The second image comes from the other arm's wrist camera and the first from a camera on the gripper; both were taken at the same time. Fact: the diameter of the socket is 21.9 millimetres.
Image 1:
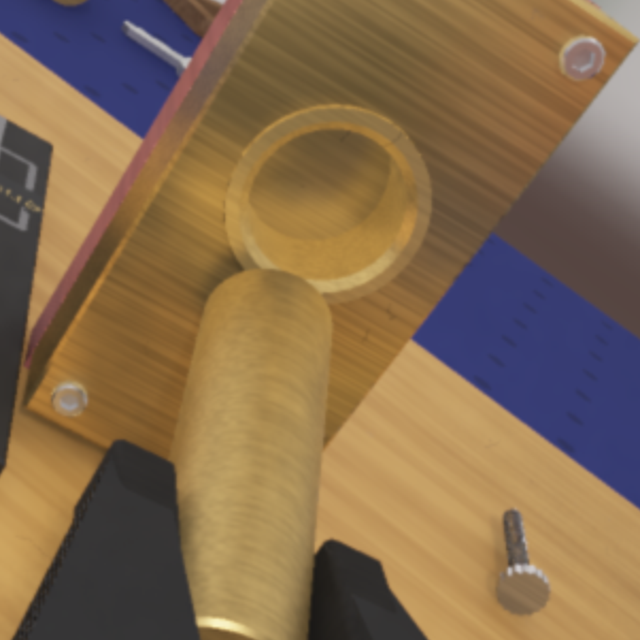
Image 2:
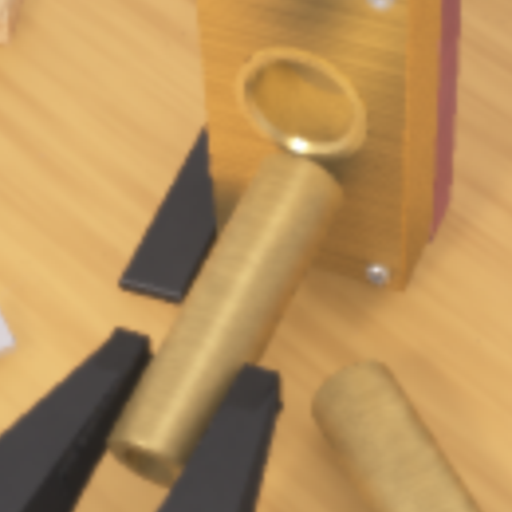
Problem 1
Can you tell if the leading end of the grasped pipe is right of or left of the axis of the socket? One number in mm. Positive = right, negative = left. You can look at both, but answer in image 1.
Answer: -11.5

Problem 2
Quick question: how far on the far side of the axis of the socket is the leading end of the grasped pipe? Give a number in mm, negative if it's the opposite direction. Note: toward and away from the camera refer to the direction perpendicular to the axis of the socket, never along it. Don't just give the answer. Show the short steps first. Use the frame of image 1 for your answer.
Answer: Image 1: tip at (266, 326), socket at (327, 210)
Image 2: tip at (302, 182), socket at (300, 107)
Let g be the gap along the axis, d the offset away from image 1's camera, and s the offset to the right in image 1
s ≈ -11.5 mm
In image 1 it looks 12.8 mm out along the axis: 0.36 g + 0.93 d + 0.08 s = 12.8
In image 2 it looks 13.1 mm out along the axis: 0.75 g + 0.26 d - 0.61 s = 13.1
Solving: g = 3.5 mm, d = 13.4 mm
Answer: 13.4

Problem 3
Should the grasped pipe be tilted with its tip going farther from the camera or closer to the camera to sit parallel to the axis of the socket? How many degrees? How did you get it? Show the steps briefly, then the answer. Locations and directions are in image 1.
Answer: Tip at (266, 326)
50 mm back along its center line: (229, 561)
If it were straight, that would be at (295, 524)
The difference has a component of 28.5 px farther from the camera
At about 7.49 px/mm, that's 28.5 / 7.49 = 3.8 mm
Its rear end leans asin(3.8 / 50) = 4° that way, so its tip points closer to the camera
Answer: 4° farther

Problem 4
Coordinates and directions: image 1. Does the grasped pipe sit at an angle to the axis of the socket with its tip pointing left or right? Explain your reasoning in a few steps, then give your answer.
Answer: Tip at (266, 326)
50 mm back along its center line: (229, 561)
If it were straight, that would be at (295, 524)
The difference has a component of 73.4 px left
At about 9.09 px/mm, that's 73.4 / 9.09 = 8.1 mm
Its rear end leans asin(8.1 / 50) = 9° that way, so its tip points right
Answer: Right
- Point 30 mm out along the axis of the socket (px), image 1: (353, 300)
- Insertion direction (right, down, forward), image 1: [0.04, -0.52, 0.85]
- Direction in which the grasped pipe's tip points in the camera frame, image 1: [0.17, -0.61, 0.77]
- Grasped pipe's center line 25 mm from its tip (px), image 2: (249, 279)
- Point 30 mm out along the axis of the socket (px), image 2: (241, 212)
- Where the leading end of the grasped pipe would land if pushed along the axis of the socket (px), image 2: (308, 171)
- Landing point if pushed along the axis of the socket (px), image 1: (265, 315)
